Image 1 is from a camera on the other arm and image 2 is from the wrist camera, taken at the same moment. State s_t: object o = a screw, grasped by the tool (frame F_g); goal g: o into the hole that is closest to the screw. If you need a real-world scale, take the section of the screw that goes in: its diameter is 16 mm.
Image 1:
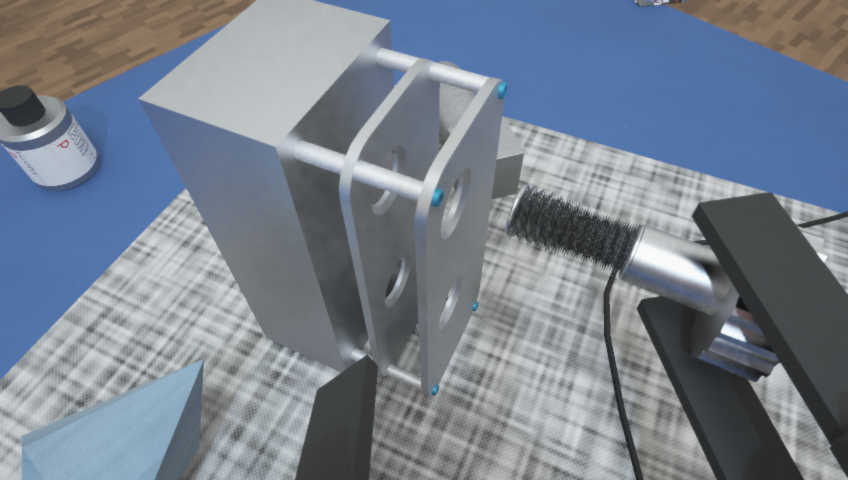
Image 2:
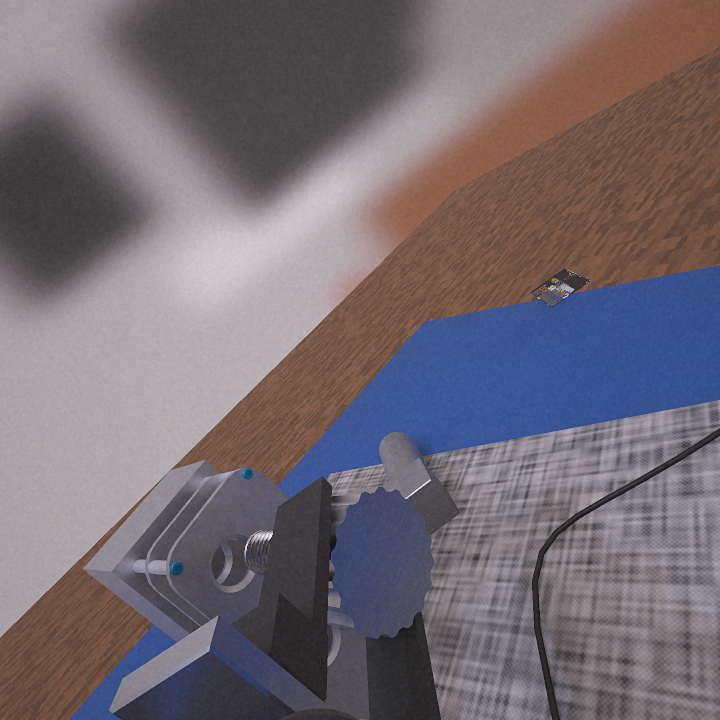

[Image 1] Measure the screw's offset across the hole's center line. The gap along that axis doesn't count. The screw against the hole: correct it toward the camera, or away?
toward the camera
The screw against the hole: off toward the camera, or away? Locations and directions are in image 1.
away
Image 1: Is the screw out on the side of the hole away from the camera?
Yes
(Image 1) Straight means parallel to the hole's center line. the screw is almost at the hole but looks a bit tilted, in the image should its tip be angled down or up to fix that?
its tip should be angled down.
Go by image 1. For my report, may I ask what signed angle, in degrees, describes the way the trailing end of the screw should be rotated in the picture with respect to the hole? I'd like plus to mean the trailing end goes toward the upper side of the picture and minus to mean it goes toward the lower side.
+2°
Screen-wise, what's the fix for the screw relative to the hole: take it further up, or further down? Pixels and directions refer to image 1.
Take it further down on the screen.
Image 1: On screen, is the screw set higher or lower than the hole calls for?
higher
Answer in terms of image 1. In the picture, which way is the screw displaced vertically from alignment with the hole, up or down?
Up
